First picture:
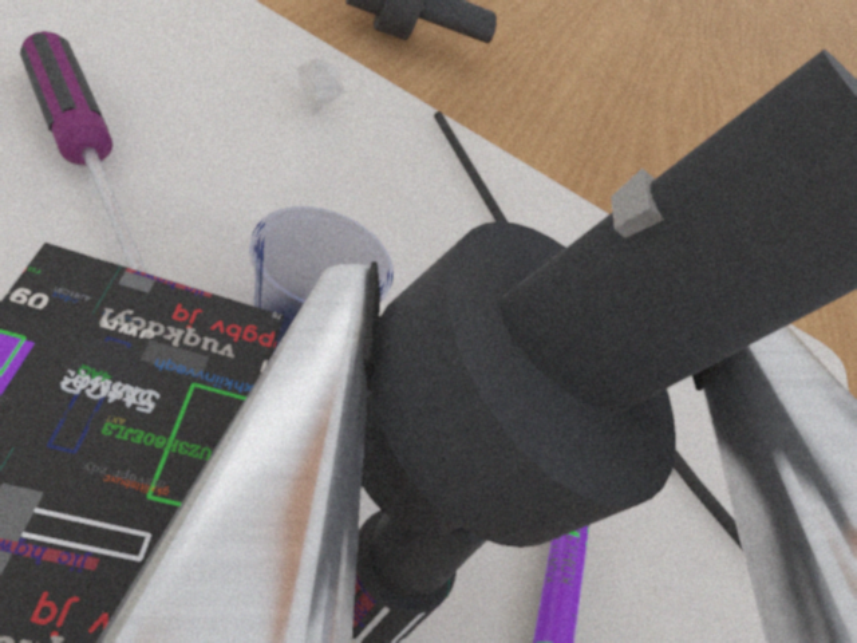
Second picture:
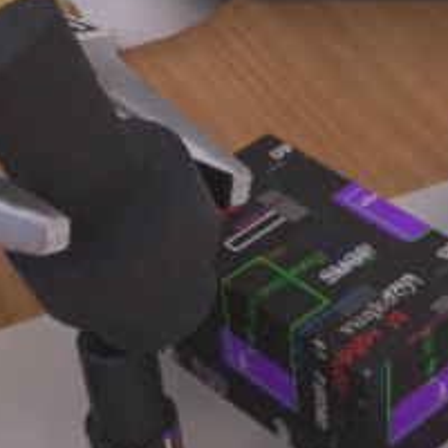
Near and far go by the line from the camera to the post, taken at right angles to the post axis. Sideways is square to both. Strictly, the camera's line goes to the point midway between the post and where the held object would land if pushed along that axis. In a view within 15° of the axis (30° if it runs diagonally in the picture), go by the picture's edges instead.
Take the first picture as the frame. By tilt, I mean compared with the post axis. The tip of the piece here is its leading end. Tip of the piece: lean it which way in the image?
Right
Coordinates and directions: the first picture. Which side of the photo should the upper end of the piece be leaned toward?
The left.
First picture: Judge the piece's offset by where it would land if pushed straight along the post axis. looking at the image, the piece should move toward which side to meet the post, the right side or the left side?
the right side
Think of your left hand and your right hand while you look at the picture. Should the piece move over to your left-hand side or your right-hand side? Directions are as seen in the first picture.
It should move over to the right-hand side.
